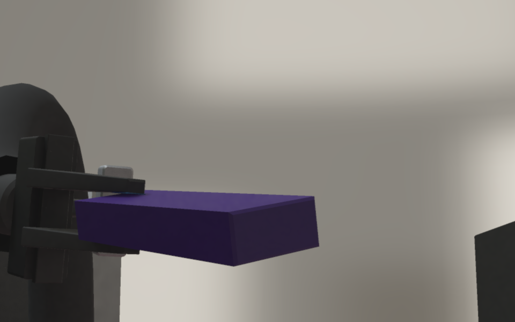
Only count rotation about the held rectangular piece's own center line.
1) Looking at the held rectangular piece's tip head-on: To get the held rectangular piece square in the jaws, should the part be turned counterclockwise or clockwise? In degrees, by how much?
Clockwise, 12 deg

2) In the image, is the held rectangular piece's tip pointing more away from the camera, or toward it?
Toward

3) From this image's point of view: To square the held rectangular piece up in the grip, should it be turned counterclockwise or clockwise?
Clockwise

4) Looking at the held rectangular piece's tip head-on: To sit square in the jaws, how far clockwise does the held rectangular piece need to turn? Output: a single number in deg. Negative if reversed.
12

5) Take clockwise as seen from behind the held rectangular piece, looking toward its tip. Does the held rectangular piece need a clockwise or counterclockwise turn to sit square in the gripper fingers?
Counterclockwise
